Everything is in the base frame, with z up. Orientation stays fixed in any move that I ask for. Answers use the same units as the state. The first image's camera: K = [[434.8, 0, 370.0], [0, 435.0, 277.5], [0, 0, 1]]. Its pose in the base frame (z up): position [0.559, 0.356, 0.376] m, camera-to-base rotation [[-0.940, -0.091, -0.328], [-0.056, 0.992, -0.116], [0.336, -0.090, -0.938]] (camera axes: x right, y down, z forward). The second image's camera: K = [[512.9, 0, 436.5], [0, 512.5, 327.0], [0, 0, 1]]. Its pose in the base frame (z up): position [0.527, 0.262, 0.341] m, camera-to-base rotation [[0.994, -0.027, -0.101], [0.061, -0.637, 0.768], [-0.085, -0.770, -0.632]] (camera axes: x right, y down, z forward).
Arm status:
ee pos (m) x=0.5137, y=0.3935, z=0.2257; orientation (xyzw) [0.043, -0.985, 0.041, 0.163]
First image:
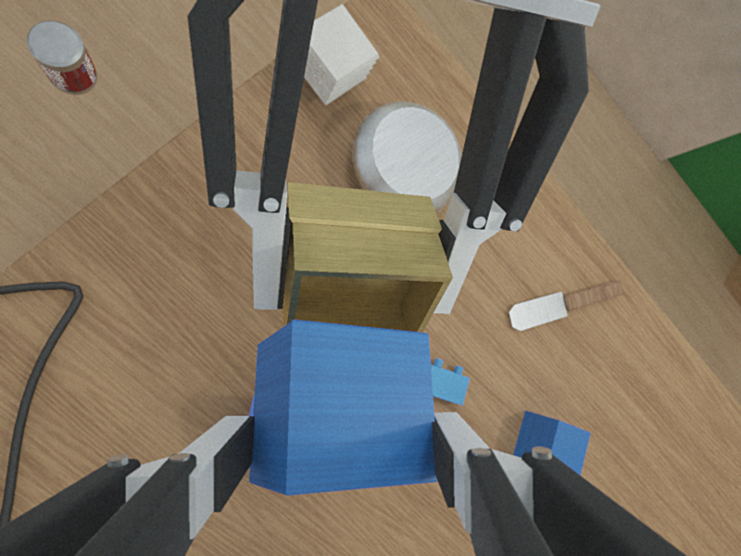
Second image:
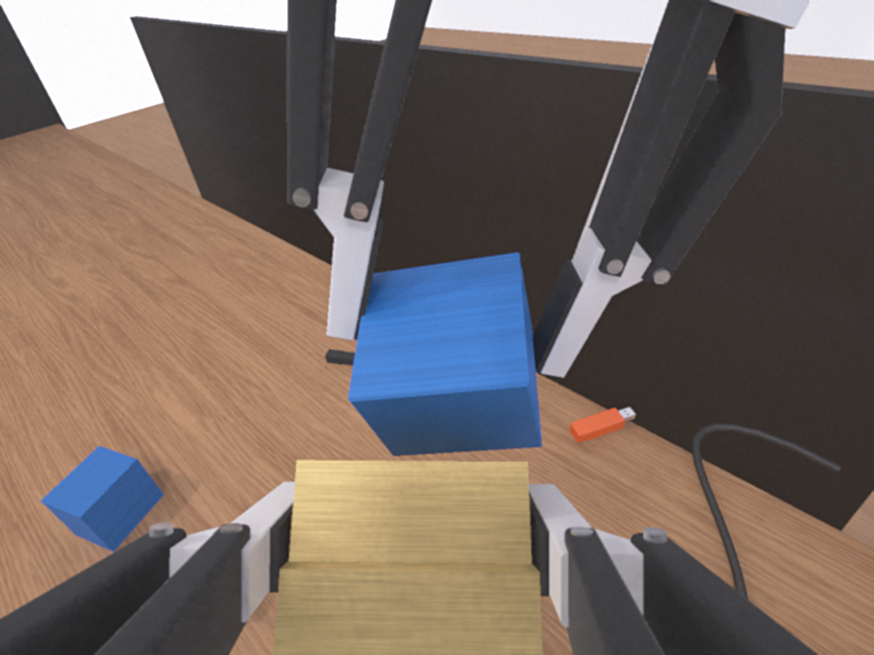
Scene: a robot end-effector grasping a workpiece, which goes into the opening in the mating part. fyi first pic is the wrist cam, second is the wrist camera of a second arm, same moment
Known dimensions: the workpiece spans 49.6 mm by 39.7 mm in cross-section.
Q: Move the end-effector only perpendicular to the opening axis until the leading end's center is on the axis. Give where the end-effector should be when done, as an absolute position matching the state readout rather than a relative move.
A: x=0.5040, y=0.3926, z=0.2271
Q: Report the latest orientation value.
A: [0.043, -0.985, 0.041, 0.163]
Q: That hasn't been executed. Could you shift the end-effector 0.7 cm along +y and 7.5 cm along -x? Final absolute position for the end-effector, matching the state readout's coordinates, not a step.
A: x=0.4387, y=0.4005, z=0.2257
